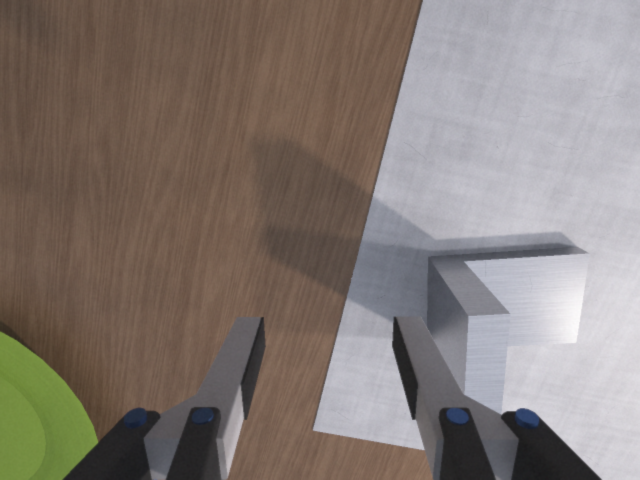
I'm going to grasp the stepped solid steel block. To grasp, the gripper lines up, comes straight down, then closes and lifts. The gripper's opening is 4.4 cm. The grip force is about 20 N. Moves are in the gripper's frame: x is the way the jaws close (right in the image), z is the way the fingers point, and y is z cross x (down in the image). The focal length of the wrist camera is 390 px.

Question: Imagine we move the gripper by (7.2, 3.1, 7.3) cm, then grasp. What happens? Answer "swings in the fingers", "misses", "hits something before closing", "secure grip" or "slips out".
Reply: secure grip
